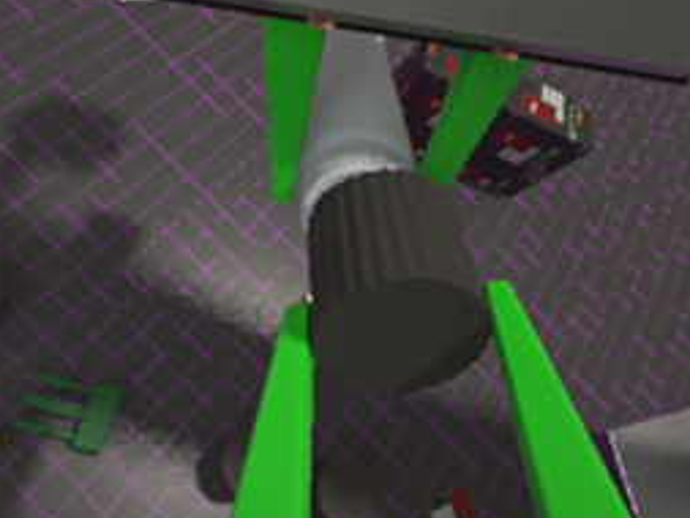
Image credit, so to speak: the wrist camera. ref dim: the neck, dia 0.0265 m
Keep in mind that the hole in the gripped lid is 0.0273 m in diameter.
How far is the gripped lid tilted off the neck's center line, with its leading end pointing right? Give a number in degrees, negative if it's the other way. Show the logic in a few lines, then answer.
Leading end at (381, 227)
20 mm back along its center line: (395, 300)
If it were straight, that would be at (392, 296)
The difference has a component of 2.5 px right
At about 5.29 px/mm, that's 2.5 / 5.29 = 0.5 mm
Its back end leans asin(0.5 / 20) = 1° that way, so its leading end points left
=> -1
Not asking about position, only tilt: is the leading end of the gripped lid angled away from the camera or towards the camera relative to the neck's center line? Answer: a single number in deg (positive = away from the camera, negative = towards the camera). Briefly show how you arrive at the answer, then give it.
If it were straight, the gripped lid would be seen about 40° from end-on
It's seen about 44° from end-on
Its back end leans 44 - 40 = 4° away from the camera, so its leading end points towards the camera
=> -4
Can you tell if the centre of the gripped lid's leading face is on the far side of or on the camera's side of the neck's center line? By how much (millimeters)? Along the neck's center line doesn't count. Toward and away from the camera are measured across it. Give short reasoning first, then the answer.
Leading end at (381, 227), neck at (359, 217)
Gap along the axis ≈ 4.5 mm
Pushed straight on, it lands at (379, 214)
Its miss has a component of 0.5 px towards the camera
Scale that way ≈ 3.52 px/mm
Offset = 0.5 / 3.52 = 0.1 mm
=> Camera's side, 0.1 mm
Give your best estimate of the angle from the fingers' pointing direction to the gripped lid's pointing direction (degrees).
4°
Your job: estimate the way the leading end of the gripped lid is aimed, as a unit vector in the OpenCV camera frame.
[-0.08, -0.55, 0.83]
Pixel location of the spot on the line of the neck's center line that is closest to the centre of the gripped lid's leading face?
(361, 230)
